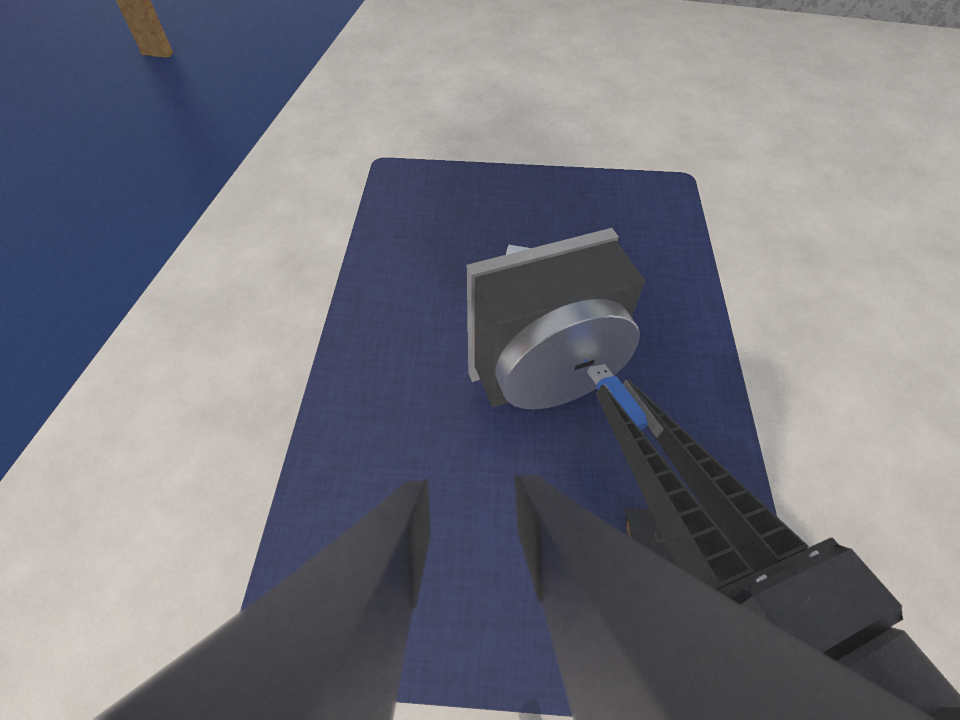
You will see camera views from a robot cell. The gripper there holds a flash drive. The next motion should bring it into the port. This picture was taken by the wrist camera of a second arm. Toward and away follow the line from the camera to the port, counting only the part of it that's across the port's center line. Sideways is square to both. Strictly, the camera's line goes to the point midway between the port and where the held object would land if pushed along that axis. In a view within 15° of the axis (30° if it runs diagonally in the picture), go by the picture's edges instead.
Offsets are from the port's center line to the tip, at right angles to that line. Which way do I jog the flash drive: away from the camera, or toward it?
toward

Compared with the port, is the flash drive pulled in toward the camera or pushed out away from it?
Pushed out

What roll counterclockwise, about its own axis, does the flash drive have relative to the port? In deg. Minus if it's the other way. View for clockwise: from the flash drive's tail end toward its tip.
-14.8

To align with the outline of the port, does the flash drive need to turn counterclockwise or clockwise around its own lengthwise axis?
counterclockwise
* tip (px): (595, 367)
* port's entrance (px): (584, 364)
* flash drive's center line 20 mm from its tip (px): (613, 391)
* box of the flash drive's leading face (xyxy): [586, 363, 605, 371]
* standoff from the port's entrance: 4.3 mm
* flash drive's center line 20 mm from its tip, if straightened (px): (611, 394)
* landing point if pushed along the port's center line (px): (592, 362)
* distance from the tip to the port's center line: 5.7 mm
